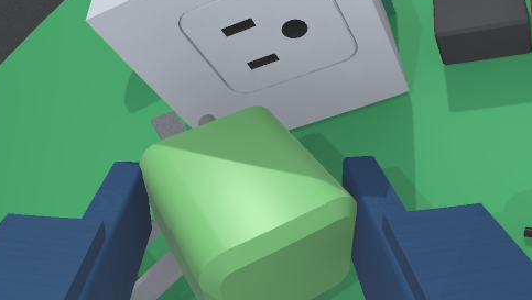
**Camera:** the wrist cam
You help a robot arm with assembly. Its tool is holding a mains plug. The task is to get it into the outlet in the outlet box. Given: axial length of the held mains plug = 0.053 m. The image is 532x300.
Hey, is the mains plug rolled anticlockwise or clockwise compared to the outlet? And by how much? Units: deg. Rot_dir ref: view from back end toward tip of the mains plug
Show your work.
Across its tip, its midline runs from [155, 139] to [213, 118]
Matched to the outlet, that would run from [161, 148] to [209, 108]
So it's rolled about 26° clockwise
Final answer: Clockwise, 26°
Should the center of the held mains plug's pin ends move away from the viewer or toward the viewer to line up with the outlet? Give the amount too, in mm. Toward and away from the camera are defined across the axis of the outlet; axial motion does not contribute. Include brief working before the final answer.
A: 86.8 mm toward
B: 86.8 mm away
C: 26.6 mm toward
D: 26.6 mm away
Tip at [185, 128], outlet at [271, 37]
Gap along the axis ≈ 7.0 mm
Pushed straight in, it lands at [186, 107]
Its miss has a component of 70.8 px away from the viewer
Scale that way ≈ 2.66 px/mm
Offset = 70.8 / 2.66 = 26.6 mm
Final answer: C
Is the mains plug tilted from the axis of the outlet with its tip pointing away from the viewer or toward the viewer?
Away
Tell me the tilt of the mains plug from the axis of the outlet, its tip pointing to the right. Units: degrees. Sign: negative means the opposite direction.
-26
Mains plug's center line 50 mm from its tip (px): [284, 269]
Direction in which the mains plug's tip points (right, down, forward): [-0.48, -0.42, 0.77]
